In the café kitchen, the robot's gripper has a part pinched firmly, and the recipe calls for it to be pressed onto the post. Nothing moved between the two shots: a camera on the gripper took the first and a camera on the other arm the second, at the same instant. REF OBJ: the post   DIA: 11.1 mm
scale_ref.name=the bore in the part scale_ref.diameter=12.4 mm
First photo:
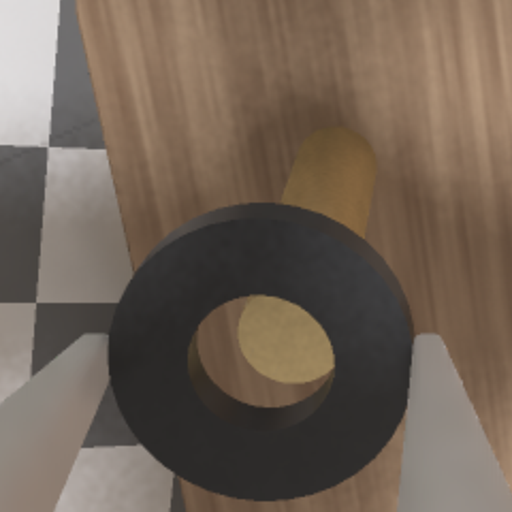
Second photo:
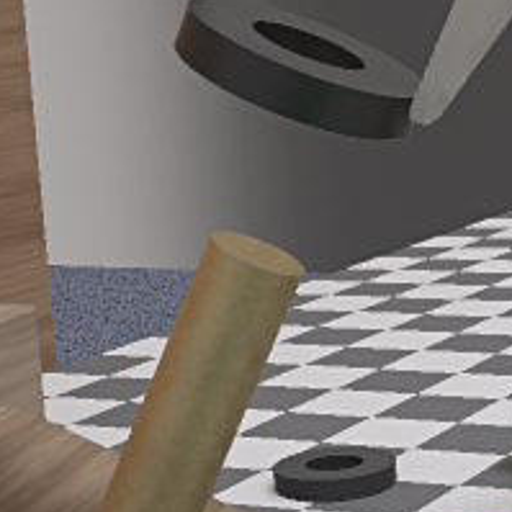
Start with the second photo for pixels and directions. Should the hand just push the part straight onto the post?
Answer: Not yet. Swing the part's tail end 3.2 deg away from the camera, pivoting on its leading end. Shift the part 0.003 m right and 0.008 m away from the camera. Then slide it straight on.
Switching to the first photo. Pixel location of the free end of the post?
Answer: [291, 335]
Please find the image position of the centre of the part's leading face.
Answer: [267, 342]
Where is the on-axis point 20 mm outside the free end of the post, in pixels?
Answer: [266, 430]
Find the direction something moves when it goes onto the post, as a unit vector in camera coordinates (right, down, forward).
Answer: [0.00, -0.36, 0.93]
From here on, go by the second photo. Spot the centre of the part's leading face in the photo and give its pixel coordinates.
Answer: [293, 88]
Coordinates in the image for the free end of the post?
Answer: [257, 252]
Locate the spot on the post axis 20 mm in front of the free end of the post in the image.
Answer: [326, 88]
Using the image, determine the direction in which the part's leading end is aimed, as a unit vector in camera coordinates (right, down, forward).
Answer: [-0.38, 0.89, 0.26]
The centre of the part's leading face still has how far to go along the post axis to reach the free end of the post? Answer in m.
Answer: 0.020 m
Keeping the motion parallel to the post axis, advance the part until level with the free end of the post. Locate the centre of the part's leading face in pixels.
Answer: [222, 260]
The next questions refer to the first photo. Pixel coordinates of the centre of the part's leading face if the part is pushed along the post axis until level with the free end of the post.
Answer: [293, 256]
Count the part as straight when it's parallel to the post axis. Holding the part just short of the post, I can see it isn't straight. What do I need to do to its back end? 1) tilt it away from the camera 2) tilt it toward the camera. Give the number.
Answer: 1
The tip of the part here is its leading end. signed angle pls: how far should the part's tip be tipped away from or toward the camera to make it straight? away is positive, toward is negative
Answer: -3.7°
